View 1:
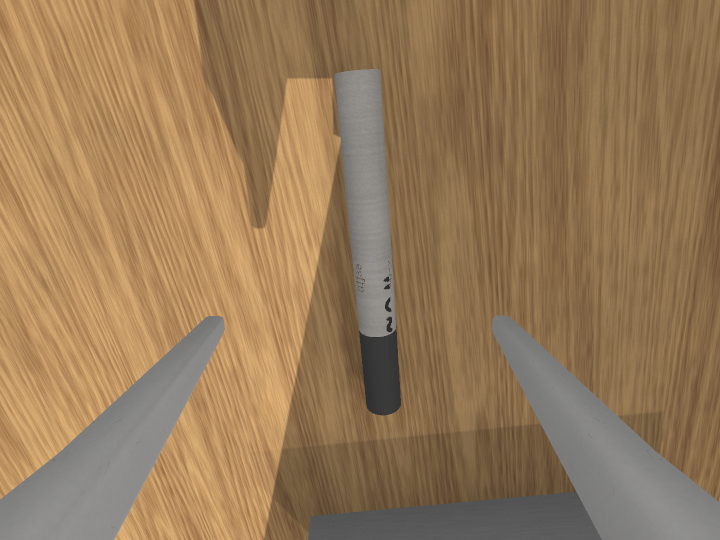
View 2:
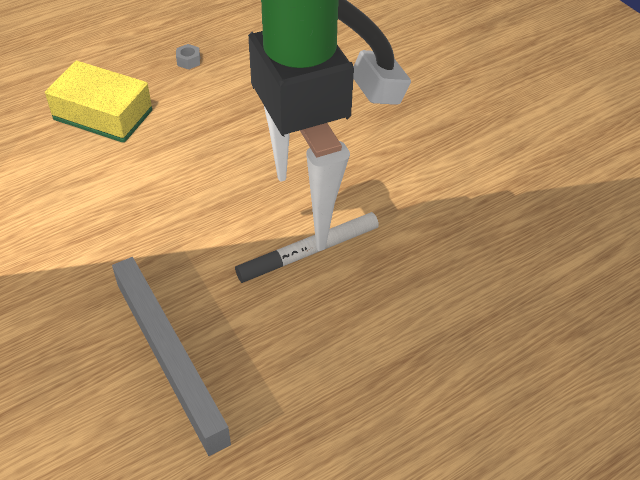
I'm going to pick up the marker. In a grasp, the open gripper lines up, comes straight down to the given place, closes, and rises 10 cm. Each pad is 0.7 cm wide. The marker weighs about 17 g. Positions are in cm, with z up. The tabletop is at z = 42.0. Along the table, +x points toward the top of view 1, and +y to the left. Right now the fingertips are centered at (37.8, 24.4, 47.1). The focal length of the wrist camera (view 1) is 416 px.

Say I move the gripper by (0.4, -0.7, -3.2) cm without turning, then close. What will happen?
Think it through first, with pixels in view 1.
Open fingertips: (265, 273) and (485, 273)
Their height above the table: 1.8 cm
Way in: clear.
Between the pads: nothing. They close 0.2 cm short of it.
Answer: The fingers miss it, and close on air.
